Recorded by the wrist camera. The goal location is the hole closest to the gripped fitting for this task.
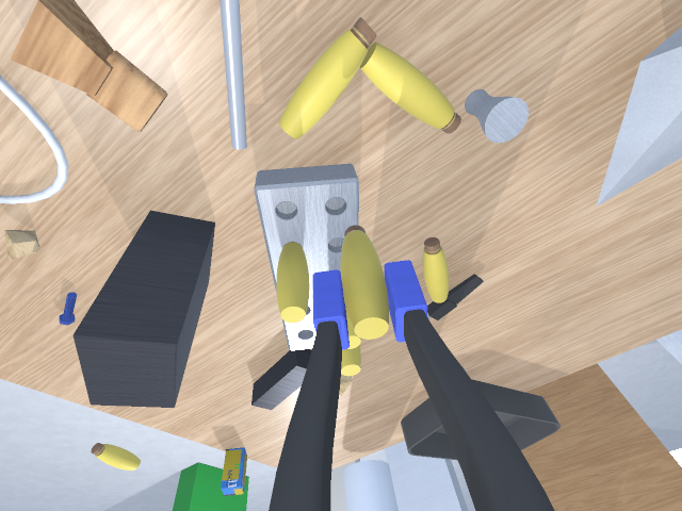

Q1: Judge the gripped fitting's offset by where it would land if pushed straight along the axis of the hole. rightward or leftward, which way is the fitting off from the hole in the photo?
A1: rightward

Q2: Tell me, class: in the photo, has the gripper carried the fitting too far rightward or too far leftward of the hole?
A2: It has carried it too far rightward.

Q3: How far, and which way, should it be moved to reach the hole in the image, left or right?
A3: 6.0 mm left

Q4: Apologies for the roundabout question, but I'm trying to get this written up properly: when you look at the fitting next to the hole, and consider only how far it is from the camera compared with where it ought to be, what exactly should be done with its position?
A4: Move it farther from the camera

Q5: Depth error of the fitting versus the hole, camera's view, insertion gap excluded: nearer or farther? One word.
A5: nearer

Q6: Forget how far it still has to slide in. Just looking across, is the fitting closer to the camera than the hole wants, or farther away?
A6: closer

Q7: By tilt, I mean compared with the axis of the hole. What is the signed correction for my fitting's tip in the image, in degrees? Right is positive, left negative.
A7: -2.9°
